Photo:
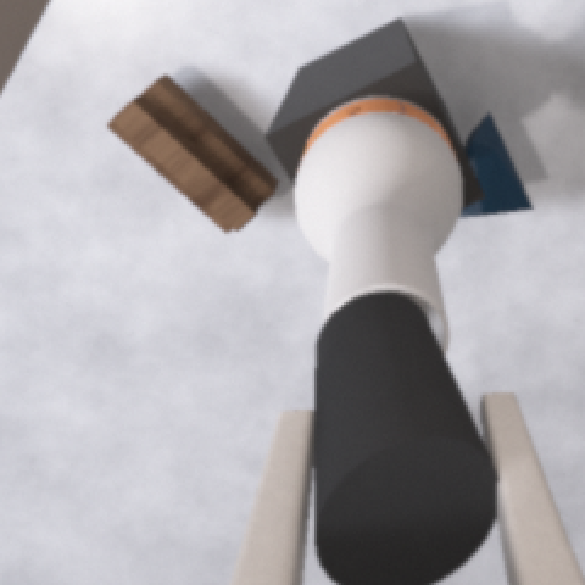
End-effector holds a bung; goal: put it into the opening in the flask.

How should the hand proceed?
Tilt the bung's back end 8 degrees left, pivoting on its leading end. Move the bung 2.8 mm right and 7.4 mm to the far side. Then guide it straight in.
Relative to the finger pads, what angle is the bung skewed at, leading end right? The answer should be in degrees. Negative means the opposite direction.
-9
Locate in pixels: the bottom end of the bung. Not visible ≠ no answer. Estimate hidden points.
(374, 343)
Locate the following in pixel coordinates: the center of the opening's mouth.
(386, 342)
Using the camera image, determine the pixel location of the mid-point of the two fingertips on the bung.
(399, 414)
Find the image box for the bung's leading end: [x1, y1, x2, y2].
[315, 291, 430, 393]
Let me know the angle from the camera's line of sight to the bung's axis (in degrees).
40 degrees
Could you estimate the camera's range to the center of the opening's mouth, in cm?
15.2 cm
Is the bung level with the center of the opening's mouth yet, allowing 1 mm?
no
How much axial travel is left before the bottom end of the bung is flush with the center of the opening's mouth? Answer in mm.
8.9 mm
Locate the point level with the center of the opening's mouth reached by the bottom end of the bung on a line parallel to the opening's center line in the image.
(374, 316)
